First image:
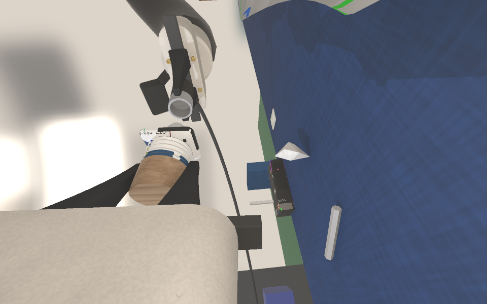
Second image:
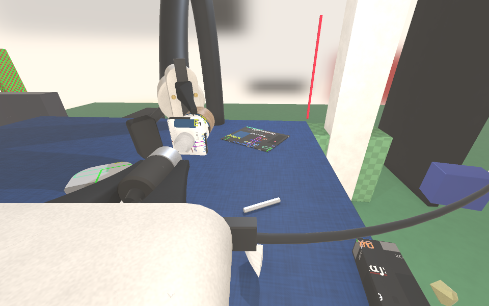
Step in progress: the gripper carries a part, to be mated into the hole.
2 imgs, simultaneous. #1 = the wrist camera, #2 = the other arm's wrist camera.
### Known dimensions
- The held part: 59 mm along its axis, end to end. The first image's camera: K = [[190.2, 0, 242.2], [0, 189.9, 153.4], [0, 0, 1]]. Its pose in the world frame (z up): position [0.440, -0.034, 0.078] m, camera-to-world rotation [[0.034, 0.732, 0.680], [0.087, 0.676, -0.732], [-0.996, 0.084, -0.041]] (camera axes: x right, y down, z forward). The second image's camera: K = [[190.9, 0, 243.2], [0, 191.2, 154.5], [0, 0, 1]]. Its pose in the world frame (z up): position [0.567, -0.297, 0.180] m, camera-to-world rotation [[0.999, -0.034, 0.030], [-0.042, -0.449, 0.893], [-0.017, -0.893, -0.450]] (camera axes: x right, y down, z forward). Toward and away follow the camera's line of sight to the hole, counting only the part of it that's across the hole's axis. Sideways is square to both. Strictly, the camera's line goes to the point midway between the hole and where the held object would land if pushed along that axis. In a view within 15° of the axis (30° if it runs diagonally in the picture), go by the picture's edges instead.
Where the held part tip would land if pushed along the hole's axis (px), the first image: (180, 111)
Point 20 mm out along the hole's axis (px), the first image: (178, 122)
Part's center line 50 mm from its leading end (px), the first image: (161, 183)
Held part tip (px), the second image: (180, 147)
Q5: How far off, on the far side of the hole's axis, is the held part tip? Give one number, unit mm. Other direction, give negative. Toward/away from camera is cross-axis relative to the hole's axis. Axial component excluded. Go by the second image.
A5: -1.9
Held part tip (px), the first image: (177, 127)
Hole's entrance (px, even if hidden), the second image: (167, 160)
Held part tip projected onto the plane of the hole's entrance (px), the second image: (170, 159)
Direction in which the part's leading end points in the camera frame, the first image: [-0.02, -0.76, 0.65]
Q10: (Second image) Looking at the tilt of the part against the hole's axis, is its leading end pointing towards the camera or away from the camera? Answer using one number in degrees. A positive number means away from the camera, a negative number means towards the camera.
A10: 8
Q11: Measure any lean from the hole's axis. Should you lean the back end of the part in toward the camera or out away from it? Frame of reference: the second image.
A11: away
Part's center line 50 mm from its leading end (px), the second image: (198, 123)
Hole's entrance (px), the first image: (180, 109)
